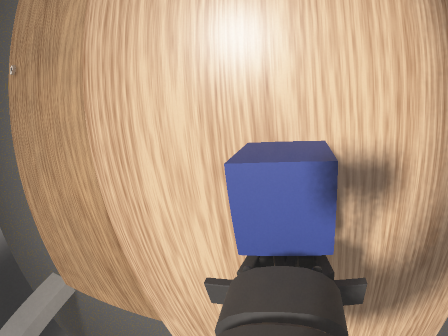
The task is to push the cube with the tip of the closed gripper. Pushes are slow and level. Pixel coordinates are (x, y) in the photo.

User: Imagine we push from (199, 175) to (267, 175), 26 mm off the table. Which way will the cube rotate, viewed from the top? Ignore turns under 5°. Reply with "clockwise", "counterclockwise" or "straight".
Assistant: clockwise
